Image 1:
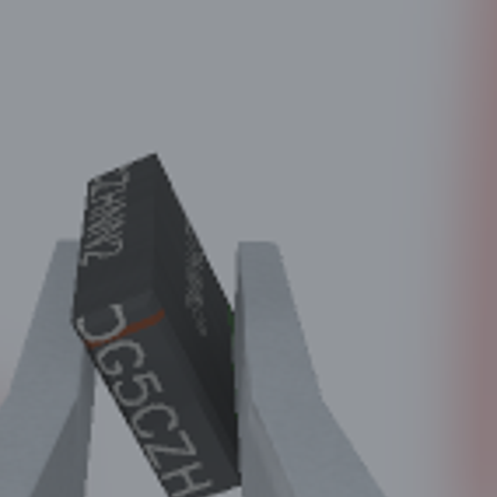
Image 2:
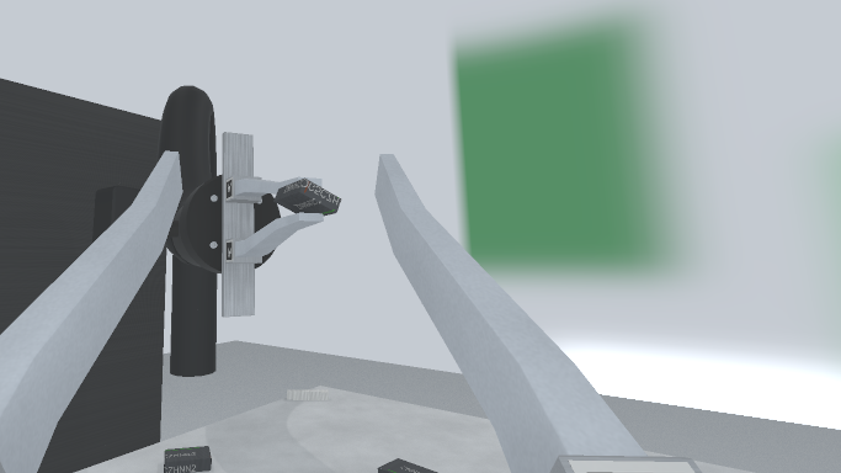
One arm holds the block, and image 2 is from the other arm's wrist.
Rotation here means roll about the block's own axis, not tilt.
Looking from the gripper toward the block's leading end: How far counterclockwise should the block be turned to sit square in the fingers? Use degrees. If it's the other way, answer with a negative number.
-25
